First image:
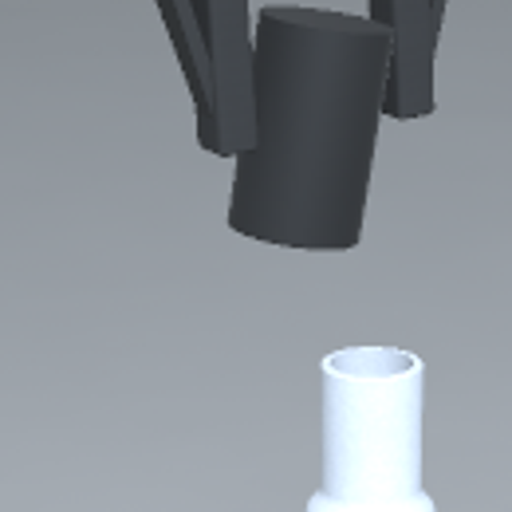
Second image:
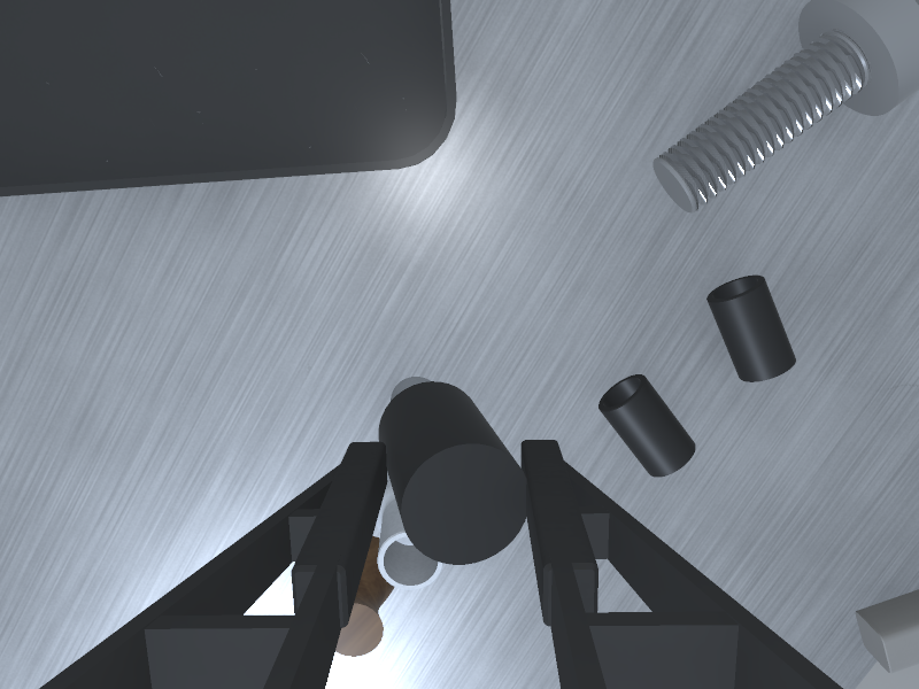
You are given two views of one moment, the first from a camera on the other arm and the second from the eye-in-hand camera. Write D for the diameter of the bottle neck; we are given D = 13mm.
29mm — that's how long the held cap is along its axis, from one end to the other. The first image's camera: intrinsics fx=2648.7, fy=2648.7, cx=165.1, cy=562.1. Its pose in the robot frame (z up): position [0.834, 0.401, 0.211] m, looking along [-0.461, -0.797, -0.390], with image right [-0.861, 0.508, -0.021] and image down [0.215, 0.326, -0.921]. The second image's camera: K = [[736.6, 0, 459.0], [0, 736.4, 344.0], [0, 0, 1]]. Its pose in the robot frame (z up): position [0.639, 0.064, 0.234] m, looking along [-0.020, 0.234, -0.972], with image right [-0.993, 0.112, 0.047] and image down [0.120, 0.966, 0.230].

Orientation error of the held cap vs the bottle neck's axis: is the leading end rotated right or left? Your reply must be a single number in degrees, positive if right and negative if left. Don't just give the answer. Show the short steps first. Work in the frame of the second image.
Leading end at [430, 430]
20 mm back along its center line: [453, 478]
If it were straight, that would be at [431, 477]
The difference has a component of 22.3 px right
At about 6.73 px/mm, that's 22.3 / 6.73 = 3.3 mm
Its tail end leans asin(3.3 / 20) = 9° that way, so its leading end points left
=> -9

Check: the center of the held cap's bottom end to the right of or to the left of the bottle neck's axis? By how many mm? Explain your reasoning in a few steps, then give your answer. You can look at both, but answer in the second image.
Leading end at [430, 430], bottle neck at [410, 561]
Gap along the axis ≈ 8.9 mm
Pushed straight on, it lands at [429, 414]
Its miss has a component of 17.2 px right
Scale that way ≈ 5.24 px/mm
Offset = 17.2 / 5.24 = 3.3 mm
=> 3.3 mm right

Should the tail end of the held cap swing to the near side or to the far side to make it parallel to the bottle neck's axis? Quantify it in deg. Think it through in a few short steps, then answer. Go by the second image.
Leading end at [430, 430]
20 mm back along its center line: [453, 478]
If it were straight, that would be at [431, 477]
The difference has a component of 2.1 px to the far side
At about 6.27 px/mm, that's 2.1 / 6.27 = 0.3 mm
Its tail end leans asin(0.3 / 20) = 1° that way, so its leading end points to the near side
=> 1 deg to the near side

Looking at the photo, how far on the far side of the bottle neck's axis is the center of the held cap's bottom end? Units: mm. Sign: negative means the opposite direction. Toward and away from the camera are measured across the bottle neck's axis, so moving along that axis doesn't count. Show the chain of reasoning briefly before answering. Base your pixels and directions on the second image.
The second image: leading end at [430, 430], bottle neck at [410, 561]
The first image: leading end at [292, 233], bottle neck at [371, 362]
Let g be the gap along the axis, d the offset away from the second image's camera, and s the offset to the right in the second image
s ≈ 3.3 mm
In the second image it looks -21.9 mm out along the axis: 0.5 g + 0.87 d - 0.02 s = -21.9
In the first image it looks 17.5 mm out along the axis: 0.95 g - 0.28 d + 0.15 s = 17.5
Solving: g = 9.0 mm, d = -30.3 mm
=> -30.3

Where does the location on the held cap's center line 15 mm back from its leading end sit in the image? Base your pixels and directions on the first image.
[310, 124]

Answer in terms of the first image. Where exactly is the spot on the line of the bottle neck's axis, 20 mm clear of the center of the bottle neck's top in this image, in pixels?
[373, 209]

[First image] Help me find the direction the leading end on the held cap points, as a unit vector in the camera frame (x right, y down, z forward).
[-0.14, 0.93, 0.34]

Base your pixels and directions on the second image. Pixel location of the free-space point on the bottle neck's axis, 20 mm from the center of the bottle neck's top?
[408, 622]

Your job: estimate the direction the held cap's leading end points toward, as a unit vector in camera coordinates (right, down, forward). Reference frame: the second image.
[-0.21, -0.25, 0.95]

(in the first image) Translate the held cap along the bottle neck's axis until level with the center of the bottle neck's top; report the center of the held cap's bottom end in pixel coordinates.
[293, 295]
